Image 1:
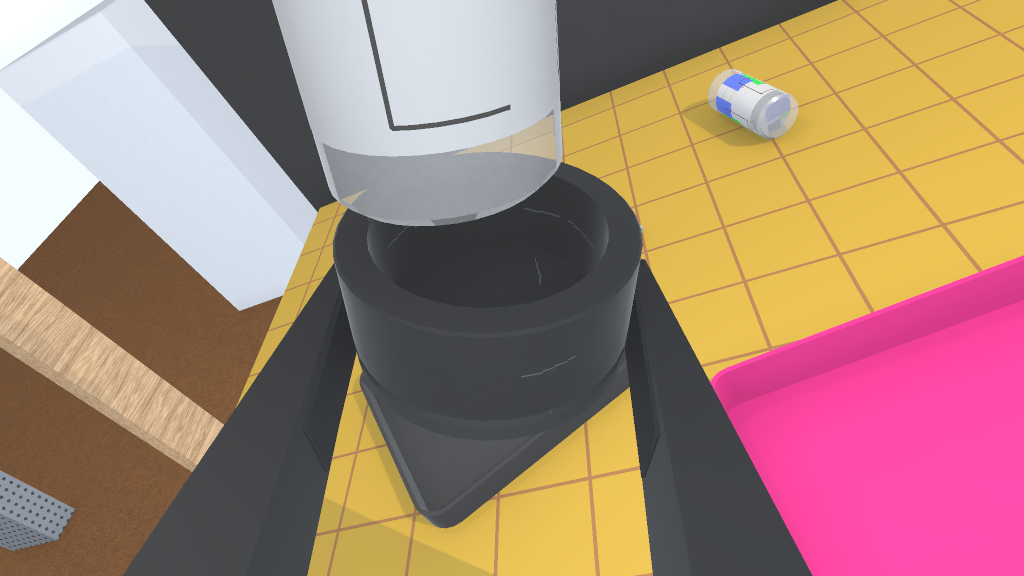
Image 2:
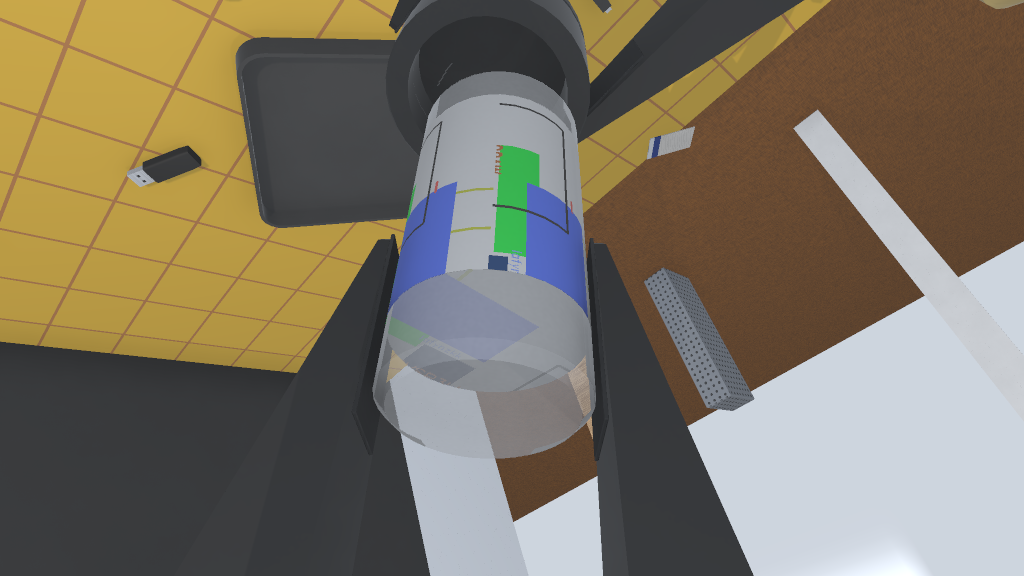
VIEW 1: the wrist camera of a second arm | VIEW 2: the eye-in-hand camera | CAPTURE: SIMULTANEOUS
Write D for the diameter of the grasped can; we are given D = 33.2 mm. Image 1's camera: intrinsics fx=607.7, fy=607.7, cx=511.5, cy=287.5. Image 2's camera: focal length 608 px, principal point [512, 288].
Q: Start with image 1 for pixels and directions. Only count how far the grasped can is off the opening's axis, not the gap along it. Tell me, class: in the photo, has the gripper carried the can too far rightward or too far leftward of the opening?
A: It has carried it too far leftward.
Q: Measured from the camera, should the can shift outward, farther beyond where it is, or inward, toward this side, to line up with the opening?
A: Inward
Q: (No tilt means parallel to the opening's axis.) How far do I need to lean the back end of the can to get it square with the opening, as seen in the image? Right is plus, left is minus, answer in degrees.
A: 4.7°
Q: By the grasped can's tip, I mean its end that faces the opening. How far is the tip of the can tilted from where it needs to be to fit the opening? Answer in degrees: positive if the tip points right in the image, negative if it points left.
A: +4.7°
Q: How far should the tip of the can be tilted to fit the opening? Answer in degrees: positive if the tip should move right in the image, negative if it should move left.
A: -4.7°
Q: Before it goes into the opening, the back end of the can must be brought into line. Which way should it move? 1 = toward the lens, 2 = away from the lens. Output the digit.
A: 1
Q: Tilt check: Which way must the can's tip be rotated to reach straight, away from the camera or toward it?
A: The tip must be rotated 5.0° away from the camera.
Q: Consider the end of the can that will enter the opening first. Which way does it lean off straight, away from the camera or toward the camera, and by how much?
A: Toward the camera, 5.0°
